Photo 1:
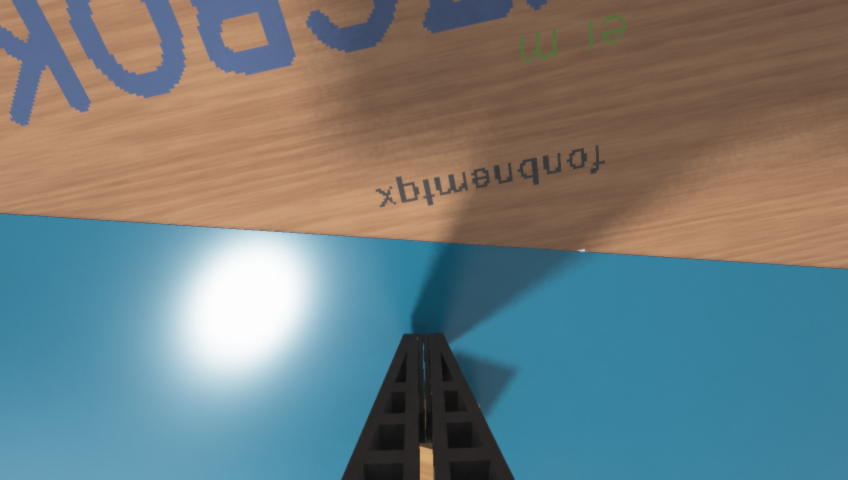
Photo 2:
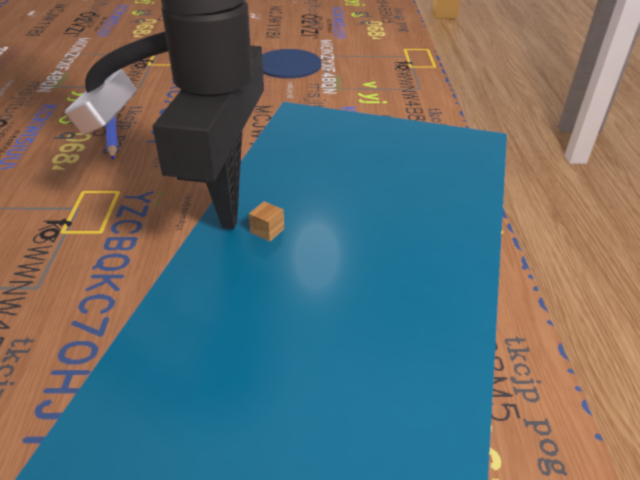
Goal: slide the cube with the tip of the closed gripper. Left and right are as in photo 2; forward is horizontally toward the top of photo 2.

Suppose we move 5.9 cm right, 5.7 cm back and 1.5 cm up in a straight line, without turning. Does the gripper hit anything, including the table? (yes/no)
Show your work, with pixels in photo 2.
Path of the gripper's tip: [229, 225] to [291, 254]
Height above the table: 0.4 cm to 1.9 cm
After 1.6 cm, a finger hits the cube at [248, 213].
Answer: yes
